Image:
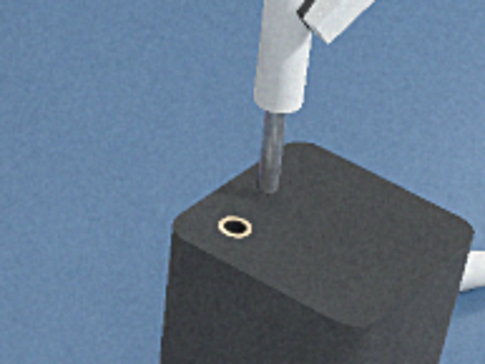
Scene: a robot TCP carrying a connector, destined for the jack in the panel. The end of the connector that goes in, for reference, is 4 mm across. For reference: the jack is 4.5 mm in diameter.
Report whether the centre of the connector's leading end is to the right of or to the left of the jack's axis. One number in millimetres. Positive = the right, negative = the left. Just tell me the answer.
4.8
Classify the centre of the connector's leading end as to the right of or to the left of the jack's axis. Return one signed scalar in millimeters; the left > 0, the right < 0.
-4.8
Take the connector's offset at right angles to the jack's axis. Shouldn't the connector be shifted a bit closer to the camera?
Yes
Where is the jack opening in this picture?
[235, 227]
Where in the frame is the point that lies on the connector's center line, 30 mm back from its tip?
[286, 34]
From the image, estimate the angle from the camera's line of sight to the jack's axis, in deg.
57°
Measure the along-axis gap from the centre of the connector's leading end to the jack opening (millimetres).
1.8 mm
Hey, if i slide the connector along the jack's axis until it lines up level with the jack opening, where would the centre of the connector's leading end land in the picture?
[265, 197]
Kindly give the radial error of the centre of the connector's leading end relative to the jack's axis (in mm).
12.0 mm
